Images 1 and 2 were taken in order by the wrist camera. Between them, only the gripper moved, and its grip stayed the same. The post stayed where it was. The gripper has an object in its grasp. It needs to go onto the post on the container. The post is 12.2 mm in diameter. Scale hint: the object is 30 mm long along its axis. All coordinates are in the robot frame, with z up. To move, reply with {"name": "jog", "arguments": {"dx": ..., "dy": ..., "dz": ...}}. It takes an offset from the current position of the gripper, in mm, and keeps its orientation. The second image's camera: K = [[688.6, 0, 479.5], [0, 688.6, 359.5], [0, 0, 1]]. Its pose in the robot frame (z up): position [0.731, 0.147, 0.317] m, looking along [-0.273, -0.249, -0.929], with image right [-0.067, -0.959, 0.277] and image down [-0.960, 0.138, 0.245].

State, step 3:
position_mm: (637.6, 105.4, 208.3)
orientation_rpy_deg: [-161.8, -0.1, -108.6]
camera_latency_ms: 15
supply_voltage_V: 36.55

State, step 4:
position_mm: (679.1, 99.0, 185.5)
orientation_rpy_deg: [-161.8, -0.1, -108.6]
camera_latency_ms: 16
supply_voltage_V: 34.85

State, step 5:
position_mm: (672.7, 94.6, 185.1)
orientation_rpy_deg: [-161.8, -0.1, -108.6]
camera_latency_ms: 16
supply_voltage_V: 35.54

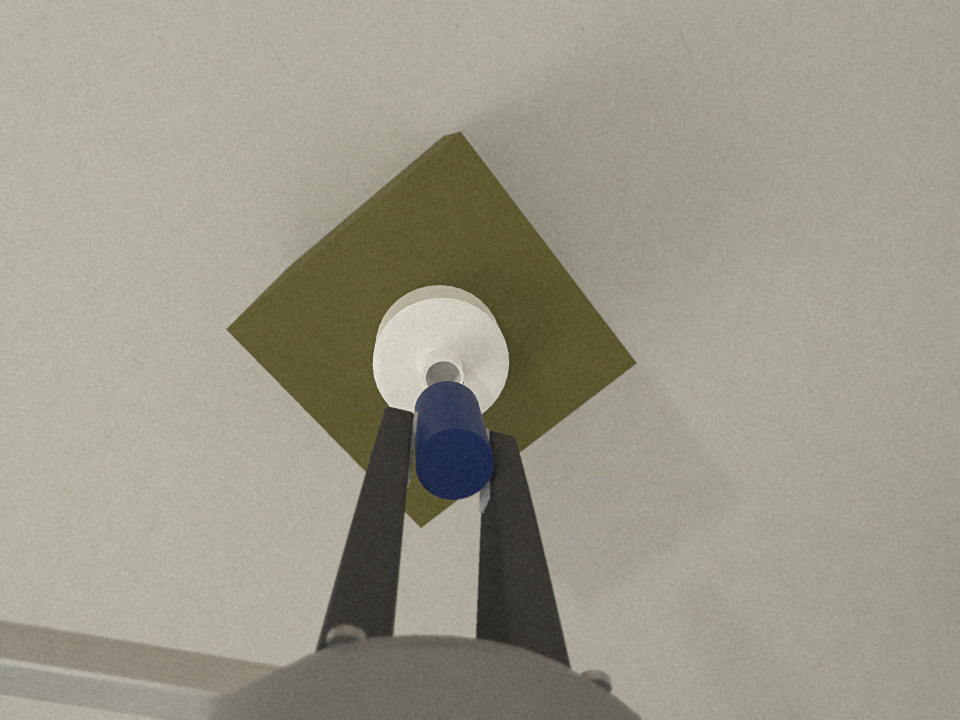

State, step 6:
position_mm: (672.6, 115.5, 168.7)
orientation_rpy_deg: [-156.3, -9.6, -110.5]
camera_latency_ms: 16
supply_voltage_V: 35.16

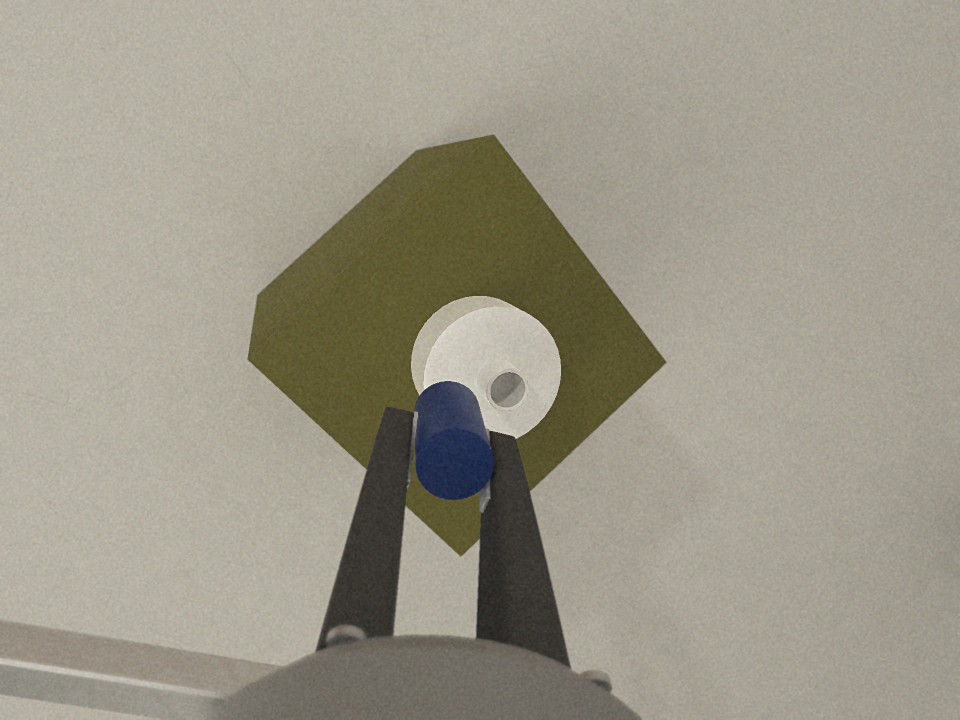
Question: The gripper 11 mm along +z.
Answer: {"name": "jog", "arguments": {"dx": 0.0, "dy": 0.0, "dz": 11.0}}
